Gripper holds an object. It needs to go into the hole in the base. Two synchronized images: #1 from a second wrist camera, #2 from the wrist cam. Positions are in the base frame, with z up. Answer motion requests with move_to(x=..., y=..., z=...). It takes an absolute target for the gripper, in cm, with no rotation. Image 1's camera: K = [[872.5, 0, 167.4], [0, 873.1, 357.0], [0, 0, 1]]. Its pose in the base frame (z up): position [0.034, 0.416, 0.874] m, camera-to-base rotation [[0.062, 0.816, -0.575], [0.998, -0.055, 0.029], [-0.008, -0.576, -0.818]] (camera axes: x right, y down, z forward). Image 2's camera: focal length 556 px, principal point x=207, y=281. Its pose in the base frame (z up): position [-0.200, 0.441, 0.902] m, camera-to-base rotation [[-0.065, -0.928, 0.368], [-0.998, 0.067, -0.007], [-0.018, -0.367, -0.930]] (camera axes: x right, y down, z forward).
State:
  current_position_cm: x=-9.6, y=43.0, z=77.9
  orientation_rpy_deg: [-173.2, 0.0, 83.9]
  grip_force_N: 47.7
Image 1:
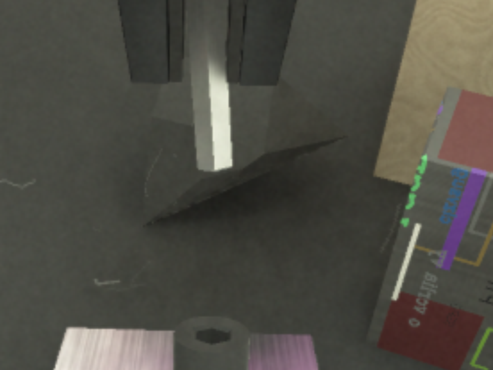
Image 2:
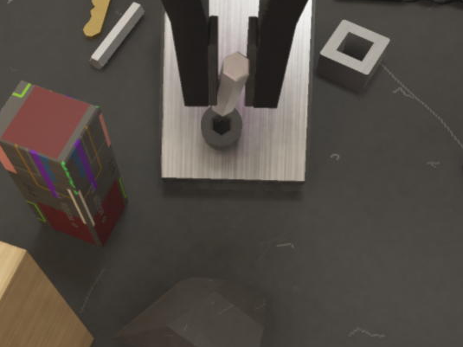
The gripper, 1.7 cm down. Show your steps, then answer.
Now at x=-9.6, y=43.0, z=77.9
Move by x=0.0, y=0.0, z=-1.7
x: -9.6 + 0.0 = -9.6
y: 43.0 + 0.0 = 43.0
z: 77.9 - 1.7 = 76.2
Answer: move_to(x=-9.6, y=43.0, z=76.2)
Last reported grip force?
47.7 N
